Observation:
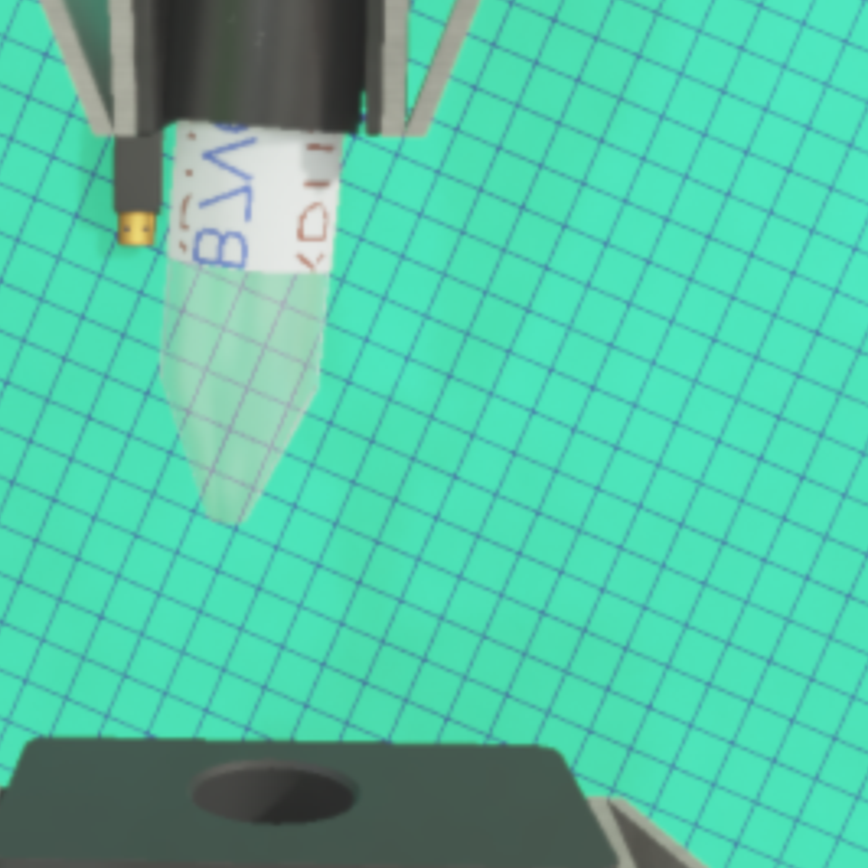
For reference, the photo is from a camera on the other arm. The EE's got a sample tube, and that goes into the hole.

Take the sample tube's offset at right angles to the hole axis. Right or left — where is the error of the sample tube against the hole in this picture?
Left
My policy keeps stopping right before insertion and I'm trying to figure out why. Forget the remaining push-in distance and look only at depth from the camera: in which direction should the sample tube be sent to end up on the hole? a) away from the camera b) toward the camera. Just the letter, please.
b
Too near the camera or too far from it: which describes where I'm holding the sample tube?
Too far from it.
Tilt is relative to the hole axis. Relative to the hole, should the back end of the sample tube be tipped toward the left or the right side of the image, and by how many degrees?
Toward the left side, 4 degrees
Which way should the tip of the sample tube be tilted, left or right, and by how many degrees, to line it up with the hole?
Right, 4 degrees
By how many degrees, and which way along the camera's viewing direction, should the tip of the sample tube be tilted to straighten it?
3° toward the camera
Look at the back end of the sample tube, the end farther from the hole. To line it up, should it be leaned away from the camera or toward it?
Away
